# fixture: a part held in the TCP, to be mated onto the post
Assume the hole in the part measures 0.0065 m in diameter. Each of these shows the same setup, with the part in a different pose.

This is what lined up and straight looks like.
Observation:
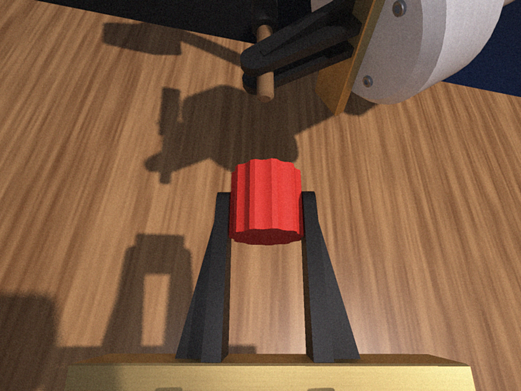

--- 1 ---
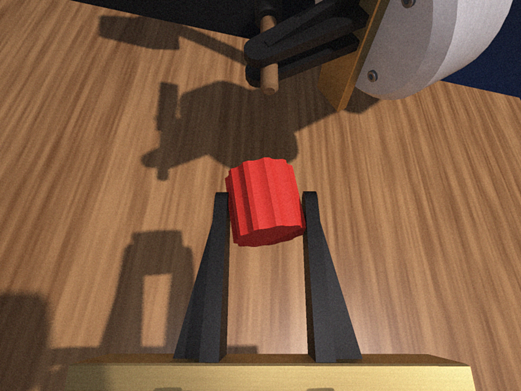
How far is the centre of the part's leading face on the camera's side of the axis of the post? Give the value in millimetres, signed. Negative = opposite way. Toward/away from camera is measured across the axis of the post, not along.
-4
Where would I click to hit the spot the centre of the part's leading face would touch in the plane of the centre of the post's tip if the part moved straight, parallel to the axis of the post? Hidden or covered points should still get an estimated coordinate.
(259, 98)
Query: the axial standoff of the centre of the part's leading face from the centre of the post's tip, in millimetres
30

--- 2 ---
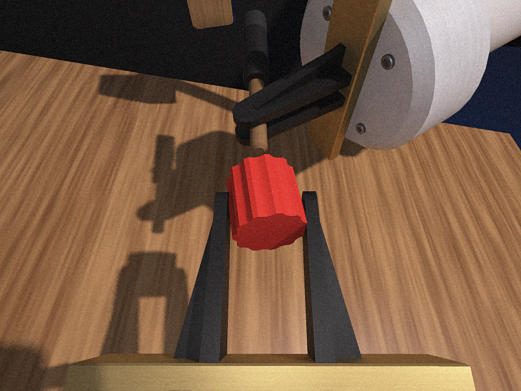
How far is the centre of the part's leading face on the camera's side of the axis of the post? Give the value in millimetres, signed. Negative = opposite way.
2
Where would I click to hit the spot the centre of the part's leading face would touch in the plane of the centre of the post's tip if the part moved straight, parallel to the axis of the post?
(258, 147)
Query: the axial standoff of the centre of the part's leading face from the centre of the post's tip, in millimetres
12

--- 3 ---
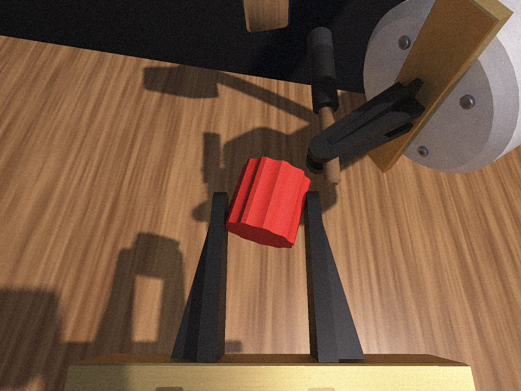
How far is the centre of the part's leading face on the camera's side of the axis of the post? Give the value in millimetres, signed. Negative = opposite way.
19
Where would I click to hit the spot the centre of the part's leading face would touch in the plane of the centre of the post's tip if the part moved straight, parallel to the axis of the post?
(276, 165)
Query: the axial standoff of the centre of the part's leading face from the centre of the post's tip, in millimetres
3

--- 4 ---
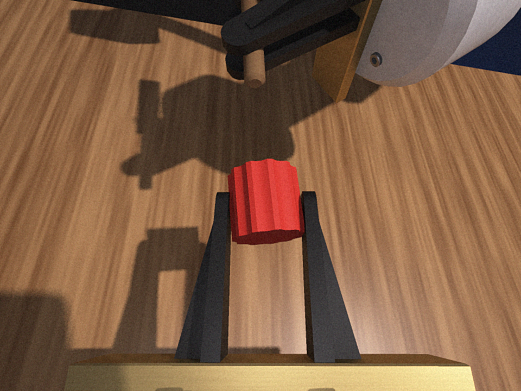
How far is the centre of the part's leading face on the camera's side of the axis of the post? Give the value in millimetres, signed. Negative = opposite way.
-19
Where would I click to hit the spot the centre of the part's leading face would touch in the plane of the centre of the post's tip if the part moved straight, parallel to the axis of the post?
(259, 121)
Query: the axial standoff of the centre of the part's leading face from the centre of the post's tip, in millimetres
20

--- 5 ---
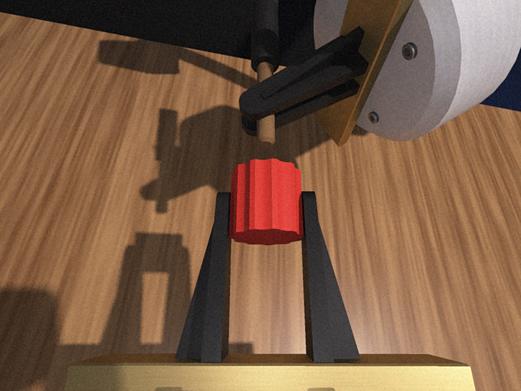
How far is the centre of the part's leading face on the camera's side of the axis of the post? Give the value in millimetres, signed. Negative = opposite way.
0
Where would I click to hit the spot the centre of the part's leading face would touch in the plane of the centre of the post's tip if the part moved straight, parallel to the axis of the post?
(265, 144)
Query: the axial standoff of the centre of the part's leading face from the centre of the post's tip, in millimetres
11

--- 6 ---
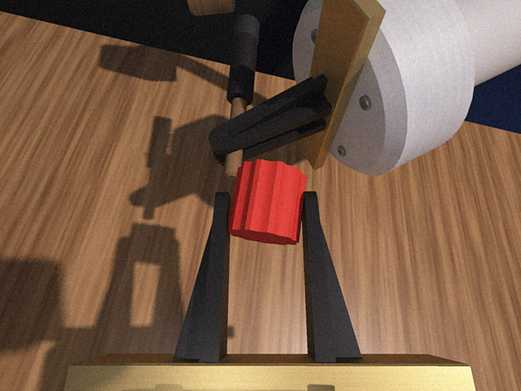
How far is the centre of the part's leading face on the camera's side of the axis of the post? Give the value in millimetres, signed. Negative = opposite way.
14
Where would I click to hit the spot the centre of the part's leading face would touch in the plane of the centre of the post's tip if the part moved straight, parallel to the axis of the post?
(272, 164)
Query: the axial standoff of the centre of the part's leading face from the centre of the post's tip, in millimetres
3

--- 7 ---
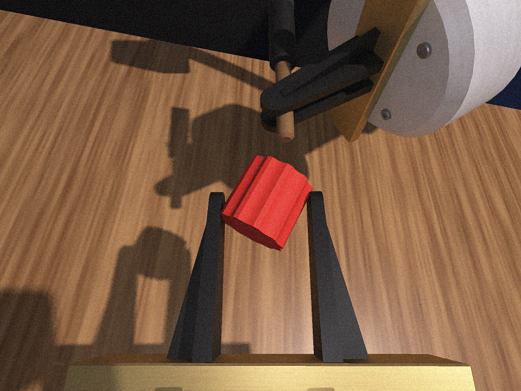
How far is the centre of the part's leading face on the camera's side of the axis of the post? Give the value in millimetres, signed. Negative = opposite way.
4
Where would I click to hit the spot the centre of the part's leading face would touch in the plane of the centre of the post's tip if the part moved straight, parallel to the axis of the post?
(279, 133)
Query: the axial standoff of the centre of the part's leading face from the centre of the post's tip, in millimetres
16
